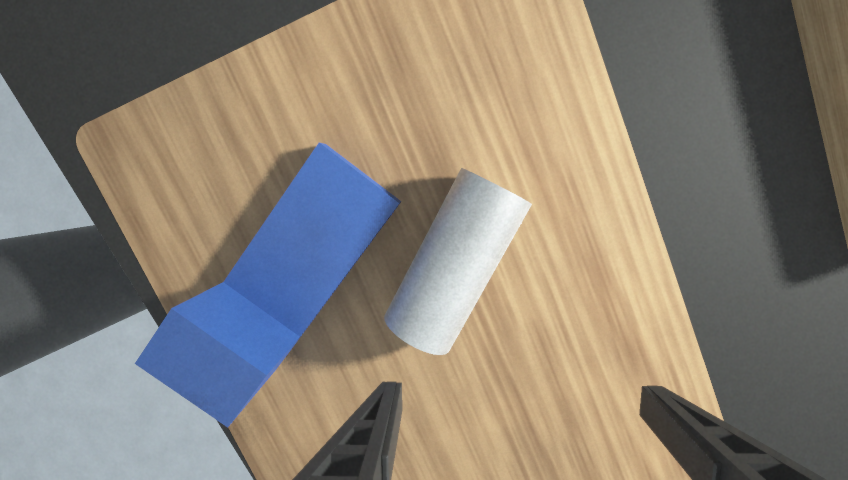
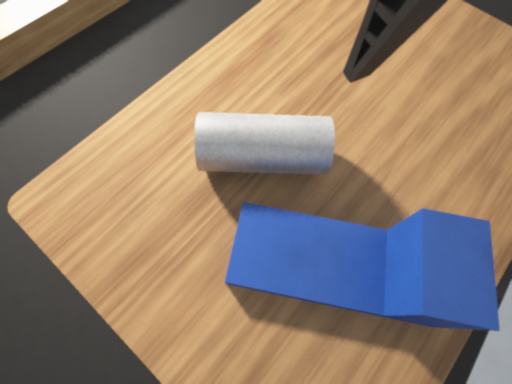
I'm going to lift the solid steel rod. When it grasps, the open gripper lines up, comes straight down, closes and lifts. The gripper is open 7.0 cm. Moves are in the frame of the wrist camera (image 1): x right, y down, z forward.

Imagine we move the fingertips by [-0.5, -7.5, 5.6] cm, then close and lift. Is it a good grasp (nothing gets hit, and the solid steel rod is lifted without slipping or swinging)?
No.

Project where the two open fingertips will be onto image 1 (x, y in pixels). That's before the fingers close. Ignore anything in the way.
[398, 177] and [558, 176]
